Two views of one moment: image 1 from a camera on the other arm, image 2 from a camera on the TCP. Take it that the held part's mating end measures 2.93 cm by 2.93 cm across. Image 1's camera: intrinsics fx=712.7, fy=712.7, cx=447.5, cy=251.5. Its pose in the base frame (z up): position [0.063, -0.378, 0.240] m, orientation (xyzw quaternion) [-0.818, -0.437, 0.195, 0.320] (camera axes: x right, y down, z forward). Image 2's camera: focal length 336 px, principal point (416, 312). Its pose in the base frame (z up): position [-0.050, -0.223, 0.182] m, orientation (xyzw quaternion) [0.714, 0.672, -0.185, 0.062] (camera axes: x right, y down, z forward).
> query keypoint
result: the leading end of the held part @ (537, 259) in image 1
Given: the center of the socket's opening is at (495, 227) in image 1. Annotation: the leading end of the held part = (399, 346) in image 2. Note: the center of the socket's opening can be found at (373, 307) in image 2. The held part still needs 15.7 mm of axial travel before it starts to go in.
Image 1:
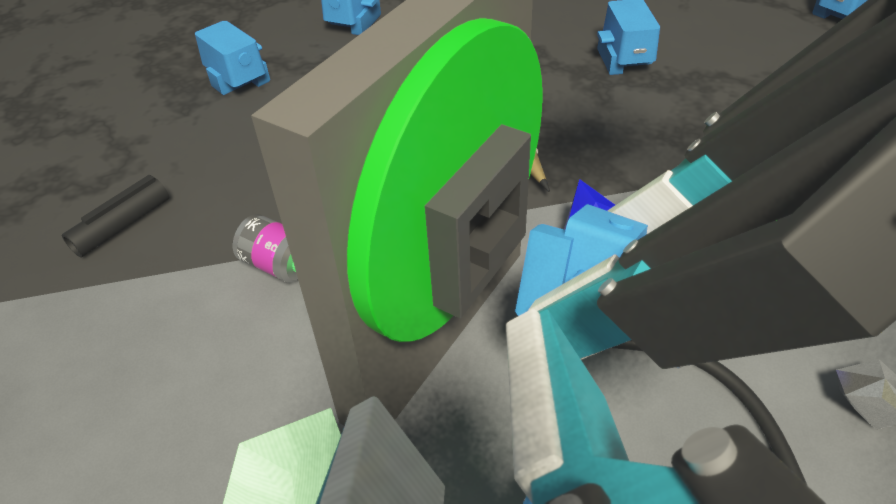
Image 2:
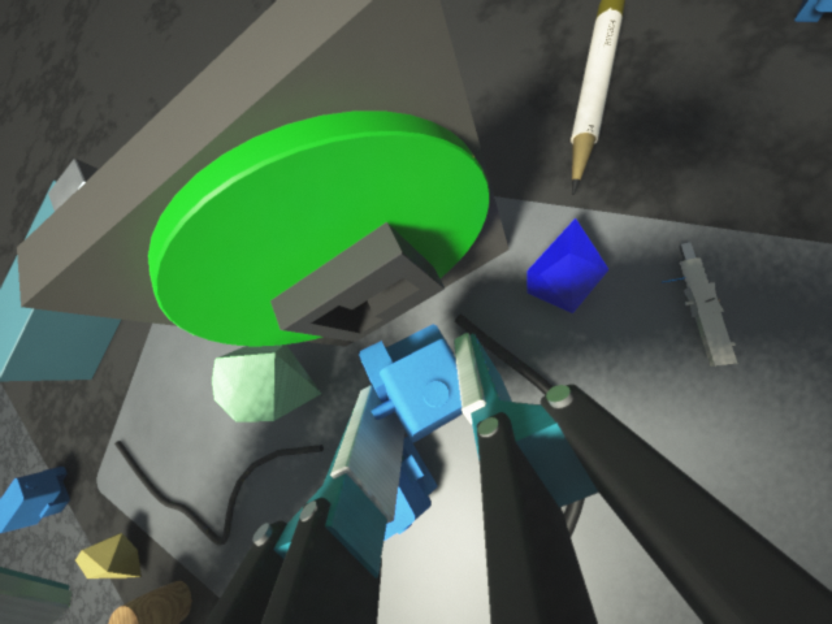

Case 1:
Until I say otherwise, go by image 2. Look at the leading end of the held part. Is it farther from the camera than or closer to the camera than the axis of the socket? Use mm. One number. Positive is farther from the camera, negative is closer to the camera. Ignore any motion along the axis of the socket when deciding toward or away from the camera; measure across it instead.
7
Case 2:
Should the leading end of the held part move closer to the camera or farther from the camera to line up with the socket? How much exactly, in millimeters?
7 mm closer
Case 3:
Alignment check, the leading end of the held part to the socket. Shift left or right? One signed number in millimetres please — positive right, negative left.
-3
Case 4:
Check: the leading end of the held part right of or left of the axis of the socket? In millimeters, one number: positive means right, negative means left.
3
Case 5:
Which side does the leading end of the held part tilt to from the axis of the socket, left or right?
Left
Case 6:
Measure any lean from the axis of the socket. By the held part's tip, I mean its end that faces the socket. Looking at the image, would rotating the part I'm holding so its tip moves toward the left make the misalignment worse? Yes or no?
Yes
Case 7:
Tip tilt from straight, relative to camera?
4° away from the camera.
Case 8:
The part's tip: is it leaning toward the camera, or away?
away
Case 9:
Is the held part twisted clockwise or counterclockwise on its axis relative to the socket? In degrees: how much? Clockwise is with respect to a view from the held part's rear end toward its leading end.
26° clockwise
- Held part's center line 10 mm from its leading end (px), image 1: (566, 267)
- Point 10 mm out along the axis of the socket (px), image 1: (522, 238)
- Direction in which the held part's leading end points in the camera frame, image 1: [-0.89, -0.27, 0.38]
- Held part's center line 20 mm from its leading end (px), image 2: (425, 394)
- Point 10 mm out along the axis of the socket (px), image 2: (384, 331)
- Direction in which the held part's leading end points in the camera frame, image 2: [-0.47, -0.80, 0.37]
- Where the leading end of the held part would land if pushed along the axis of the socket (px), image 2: (382, 310)
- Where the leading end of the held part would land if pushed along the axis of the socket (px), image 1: (496, 242)
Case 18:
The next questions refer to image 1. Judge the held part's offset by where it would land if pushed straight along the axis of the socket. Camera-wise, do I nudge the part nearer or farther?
nearer
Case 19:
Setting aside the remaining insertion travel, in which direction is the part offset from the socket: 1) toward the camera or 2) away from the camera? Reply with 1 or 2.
2
